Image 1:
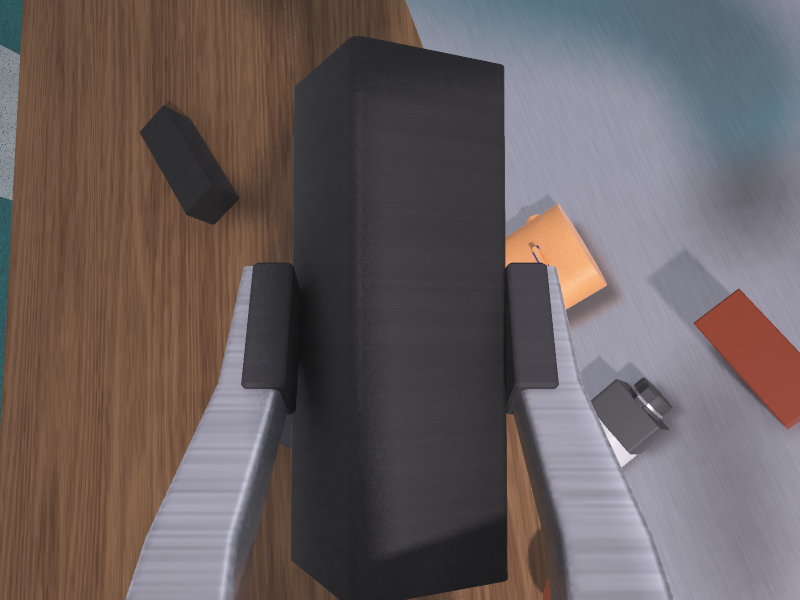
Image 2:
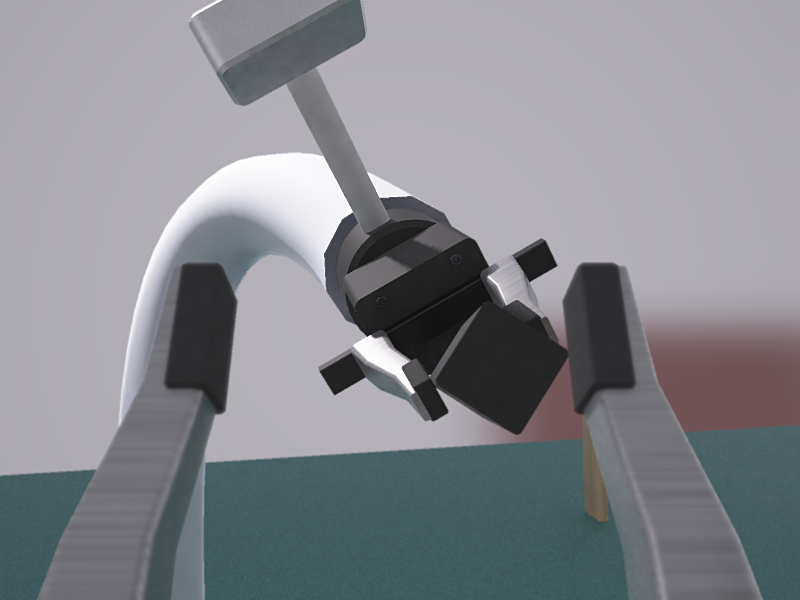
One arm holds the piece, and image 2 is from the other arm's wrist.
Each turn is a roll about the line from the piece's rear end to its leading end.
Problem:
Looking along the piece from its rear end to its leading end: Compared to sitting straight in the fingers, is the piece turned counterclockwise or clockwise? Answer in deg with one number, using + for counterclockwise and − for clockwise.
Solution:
-27

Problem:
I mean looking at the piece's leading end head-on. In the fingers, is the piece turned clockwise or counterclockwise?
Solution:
counterclockwise

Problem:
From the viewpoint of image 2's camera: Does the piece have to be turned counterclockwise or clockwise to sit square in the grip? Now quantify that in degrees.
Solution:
27 deg clockwise

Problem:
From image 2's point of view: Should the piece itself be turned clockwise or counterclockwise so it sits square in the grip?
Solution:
clockwise
